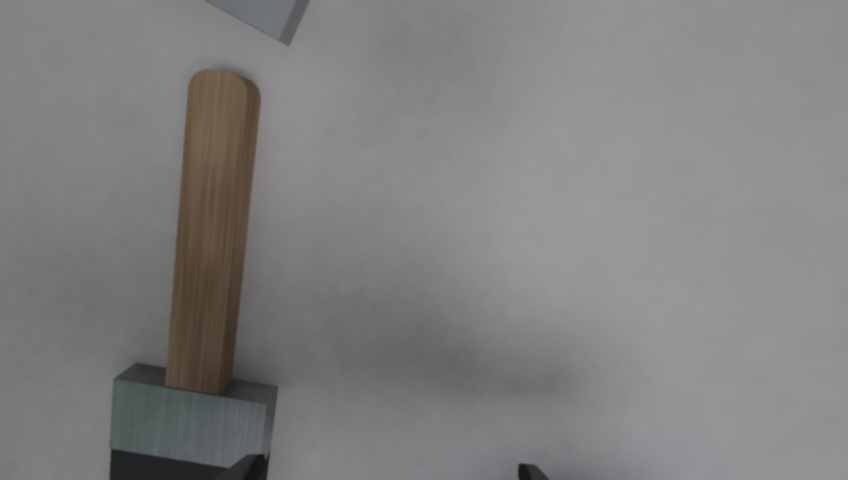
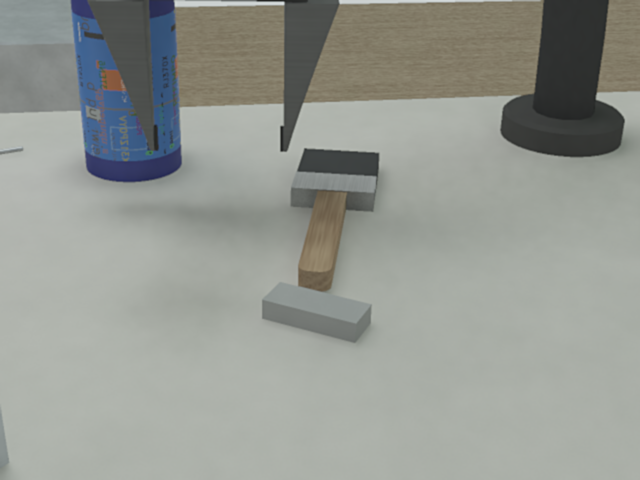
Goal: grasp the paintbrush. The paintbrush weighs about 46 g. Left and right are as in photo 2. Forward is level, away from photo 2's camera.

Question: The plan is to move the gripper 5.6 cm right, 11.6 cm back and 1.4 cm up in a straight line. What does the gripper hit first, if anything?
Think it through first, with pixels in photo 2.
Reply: Path of the gripper's tip: (219, 150) to (308, 211)
Height above the table: 3.5 cm to 4.9 cm
Nothing is in the way.
Answer: Nothing
